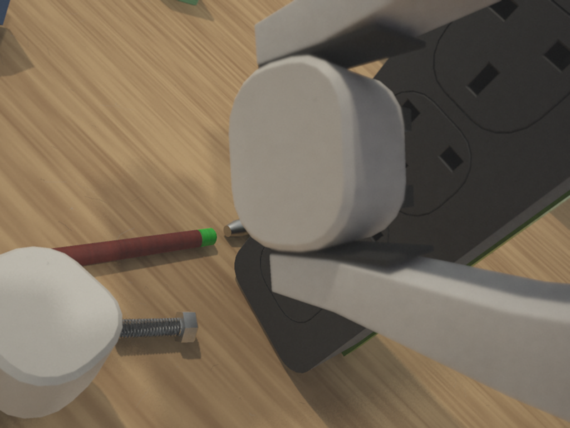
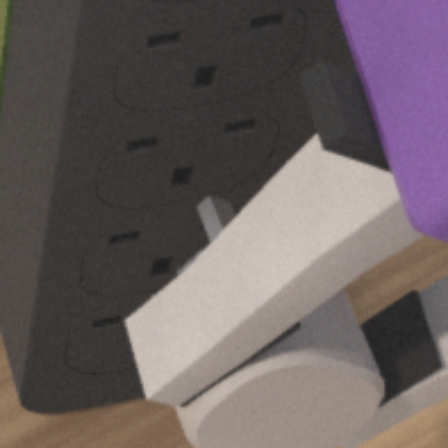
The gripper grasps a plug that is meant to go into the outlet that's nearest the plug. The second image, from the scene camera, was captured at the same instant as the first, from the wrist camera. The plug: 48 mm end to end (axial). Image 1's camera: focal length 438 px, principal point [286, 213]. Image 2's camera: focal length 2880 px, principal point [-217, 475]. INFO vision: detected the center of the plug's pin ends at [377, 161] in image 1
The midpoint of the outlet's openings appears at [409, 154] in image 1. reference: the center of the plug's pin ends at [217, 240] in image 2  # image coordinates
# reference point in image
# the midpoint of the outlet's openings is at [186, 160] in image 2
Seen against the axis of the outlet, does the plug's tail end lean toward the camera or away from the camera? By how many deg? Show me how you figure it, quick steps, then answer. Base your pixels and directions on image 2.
Tip at [217, 240]
30 mm back along its center line: [261, 350]
If it were straight, that would be at [255, 359]
The difference has a component of 6.4 px toward the camera
At about 2.0 px/mm, that's 6.4 / 2.0 = 3.2 mm
Its tail end leans asin(3.2 / 30) = 6° that way, so its tip points away from the camera
Answer: Toward, 6 deg
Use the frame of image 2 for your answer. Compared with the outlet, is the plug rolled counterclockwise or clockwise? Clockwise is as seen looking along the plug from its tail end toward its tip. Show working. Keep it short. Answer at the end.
Across its tip, its midline runs from [182, 272] to [253, 208]
Matched to the outlet, that would run from [212, 272] to [223, 208]
So it's rolled about 39° clockwise
Answer: Clockwise
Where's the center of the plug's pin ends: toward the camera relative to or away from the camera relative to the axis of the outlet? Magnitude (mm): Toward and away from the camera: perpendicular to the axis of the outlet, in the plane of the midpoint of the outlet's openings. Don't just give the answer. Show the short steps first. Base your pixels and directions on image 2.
Image 2: tip at [217, 240], outlet at [186, 160]
Image 1: tip at [377, 161], outlet at [409, 154]
Let g be the gap along the axis, d the offset away from image 2's camera, and s the offset to the right in image 2
s ≈ 1.2 mm
In image 2 it looks 18.7 mm out along the axis: 0.87 g + 0.49 d = 18.7
In image 1 it looks 1.5 mm across the axis (down is positive): 0.84 d + 0.55 s = 1.5
Solving: g = 20.9 mm, d = 1.0 mm
Answer: Away, 1.0 mm
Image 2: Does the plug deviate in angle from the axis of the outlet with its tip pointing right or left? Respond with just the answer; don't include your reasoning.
Left
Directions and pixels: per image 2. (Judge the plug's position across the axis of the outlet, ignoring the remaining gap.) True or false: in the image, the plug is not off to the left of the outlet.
True
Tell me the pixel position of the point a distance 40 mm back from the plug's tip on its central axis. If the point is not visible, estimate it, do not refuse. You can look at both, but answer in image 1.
[300, 157]
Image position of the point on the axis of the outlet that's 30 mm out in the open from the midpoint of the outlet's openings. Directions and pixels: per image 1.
[359, 157]
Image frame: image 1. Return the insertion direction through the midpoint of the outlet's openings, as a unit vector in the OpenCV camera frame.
[0.70, -0.12, 0.71]
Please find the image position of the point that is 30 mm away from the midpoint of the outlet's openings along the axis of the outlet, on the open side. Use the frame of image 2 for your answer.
[223, 276]
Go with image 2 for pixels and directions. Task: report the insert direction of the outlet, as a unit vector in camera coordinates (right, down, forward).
[-0.21, -0.88, 0.43]
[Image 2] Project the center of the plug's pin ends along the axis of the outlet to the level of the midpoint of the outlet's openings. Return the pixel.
[192, 160]
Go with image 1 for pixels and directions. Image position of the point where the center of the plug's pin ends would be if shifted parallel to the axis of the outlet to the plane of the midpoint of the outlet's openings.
[410, 158]
